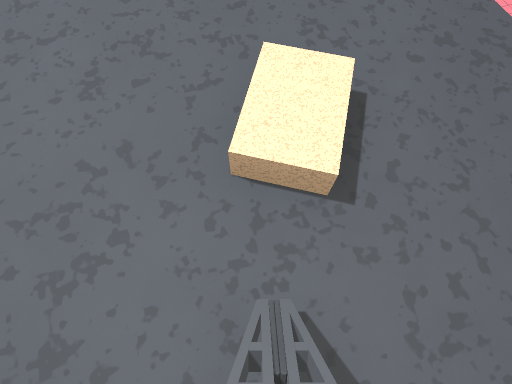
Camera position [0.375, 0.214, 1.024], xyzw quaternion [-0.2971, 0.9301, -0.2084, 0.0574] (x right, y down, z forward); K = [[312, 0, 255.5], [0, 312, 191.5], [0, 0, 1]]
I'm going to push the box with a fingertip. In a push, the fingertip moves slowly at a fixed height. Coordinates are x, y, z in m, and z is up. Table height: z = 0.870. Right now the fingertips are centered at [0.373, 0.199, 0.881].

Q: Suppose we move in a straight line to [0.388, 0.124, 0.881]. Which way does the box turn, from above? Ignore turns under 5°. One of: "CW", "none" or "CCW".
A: CCW
